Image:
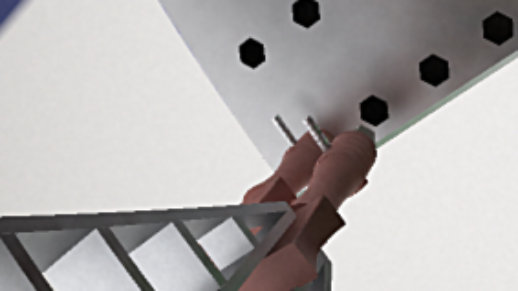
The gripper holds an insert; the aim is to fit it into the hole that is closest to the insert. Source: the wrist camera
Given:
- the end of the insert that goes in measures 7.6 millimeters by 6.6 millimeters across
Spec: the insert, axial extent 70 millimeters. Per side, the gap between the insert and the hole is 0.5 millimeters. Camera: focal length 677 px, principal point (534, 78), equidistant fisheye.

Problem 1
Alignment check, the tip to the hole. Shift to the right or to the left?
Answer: Right
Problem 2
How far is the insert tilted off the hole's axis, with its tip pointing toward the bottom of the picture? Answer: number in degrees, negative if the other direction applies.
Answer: -1
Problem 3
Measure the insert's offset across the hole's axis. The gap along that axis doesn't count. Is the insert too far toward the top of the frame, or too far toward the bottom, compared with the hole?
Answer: Too far toward the bottom
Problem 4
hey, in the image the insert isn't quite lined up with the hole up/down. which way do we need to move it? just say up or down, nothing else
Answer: up
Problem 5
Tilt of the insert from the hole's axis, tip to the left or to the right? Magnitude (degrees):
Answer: Left, 1°
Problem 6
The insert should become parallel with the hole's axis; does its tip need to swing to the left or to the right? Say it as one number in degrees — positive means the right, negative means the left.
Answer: 1
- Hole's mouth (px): (374, 110)
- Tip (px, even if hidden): (363, 137)
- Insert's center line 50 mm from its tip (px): (304, 225)
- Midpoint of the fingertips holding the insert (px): (297, 239)
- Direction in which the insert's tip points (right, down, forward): [-0.01, -0.25, 0.97]
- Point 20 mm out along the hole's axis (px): (354, 133)
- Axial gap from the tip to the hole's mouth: 8.7 mm
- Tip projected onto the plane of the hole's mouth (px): (371, 127)
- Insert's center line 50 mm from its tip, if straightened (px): (299, 219)
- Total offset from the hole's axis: 4.6 mm
